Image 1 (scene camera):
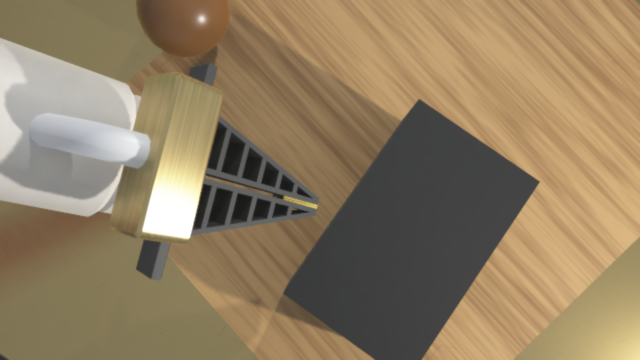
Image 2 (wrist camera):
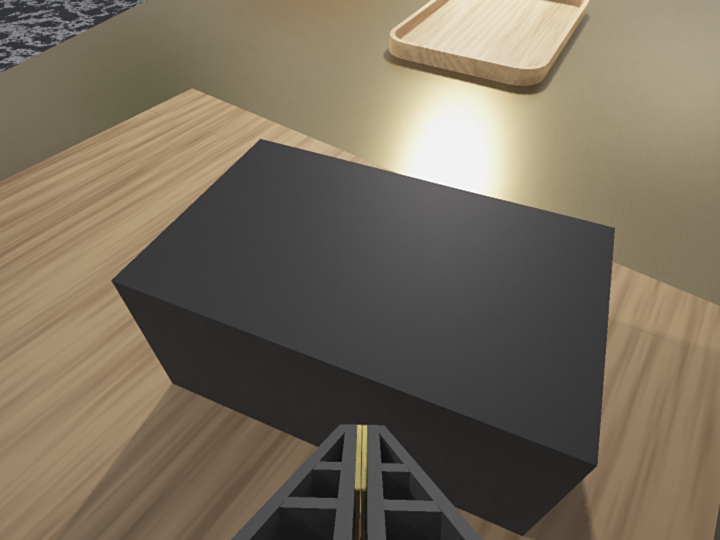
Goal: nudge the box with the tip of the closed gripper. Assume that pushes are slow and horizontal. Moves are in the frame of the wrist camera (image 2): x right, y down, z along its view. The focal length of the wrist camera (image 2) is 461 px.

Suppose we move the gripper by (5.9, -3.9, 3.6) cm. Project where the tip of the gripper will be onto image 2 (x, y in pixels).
(530, 295)

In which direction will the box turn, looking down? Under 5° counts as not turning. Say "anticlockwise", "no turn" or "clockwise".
anticlockwise

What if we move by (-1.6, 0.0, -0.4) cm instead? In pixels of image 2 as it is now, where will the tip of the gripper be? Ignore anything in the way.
(298, 453)

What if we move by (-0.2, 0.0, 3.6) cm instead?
(355, 407)
